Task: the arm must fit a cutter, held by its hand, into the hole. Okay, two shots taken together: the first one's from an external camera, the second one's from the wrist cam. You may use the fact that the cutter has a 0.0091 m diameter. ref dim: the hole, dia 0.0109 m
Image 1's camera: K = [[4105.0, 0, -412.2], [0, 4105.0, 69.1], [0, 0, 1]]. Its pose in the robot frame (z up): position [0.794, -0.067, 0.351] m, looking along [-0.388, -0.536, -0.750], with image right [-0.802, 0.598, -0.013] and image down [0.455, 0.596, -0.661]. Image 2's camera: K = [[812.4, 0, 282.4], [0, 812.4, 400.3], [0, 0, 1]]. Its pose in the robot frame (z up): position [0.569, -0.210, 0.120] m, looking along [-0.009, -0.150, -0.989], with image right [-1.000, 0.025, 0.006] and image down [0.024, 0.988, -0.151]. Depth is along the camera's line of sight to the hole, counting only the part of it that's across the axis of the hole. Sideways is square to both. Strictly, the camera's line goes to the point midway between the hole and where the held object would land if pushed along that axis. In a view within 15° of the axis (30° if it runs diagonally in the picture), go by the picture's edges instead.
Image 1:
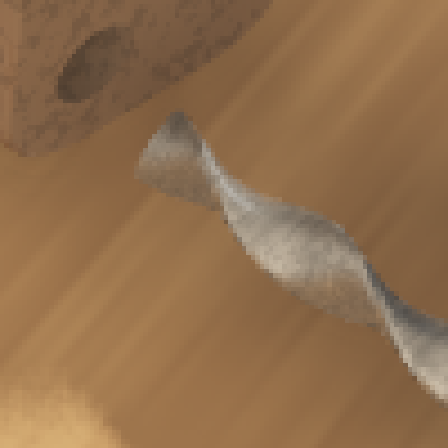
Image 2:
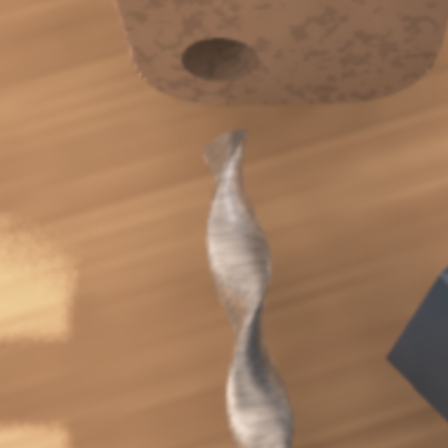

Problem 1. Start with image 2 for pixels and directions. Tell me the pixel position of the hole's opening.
[219, 60]
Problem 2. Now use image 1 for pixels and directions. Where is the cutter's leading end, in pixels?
[157, 144]
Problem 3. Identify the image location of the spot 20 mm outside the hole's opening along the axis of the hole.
[218, 175]
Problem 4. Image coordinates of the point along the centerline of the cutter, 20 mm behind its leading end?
[298, 247]
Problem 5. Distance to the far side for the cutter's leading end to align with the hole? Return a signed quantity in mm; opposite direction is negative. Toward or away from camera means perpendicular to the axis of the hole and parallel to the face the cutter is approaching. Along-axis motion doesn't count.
-3
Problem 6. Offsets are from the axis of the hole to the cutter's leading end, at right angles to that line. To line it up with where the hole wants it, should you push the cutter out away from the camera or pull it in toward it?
Pull in
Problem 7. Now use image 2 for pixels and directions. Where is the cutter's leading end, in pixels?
[225, 143]
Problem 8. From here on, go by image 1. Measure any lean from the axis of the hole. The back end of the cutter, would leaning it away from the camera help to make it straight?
No
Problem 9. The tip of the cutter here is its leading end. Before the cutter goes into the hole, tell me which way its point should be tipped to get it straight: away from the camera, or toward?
Away
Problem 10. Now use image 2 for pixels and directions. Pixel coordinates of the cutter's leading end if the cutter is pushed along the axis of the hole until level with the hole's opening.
[223, 76]
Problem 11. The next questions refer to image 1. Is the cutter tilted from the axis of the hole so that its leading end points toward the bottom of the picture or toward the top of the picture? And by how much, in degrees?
down, 5°
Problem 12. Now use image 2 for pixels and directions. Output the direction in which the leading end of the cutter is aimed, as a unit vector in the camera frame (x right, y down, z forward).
[-0.13, -0.98, 0.16]
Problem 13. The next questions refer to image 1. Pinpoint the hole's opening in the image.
[94, 64]
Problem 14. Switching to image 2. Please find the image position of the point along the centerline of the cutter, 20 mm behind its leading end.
[242, 275]
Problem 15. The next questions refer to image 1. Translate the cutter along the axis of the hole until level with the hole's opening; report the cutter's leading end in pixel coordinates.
[93, 86]
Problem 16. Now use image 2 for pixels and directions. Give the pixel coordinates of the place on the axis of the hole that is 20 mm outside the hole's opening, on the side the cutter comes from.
[221, 195]
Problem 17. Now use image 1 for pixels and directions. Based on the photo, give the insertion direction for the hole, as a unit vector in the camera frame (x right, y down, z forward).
[-0.60, -0.60, 0.54]
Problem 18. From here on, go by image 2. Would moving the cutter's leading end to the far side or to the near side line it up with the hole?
near side
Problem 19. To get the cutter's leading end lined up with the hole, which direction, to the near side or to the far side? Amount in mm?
near side, 4 mm
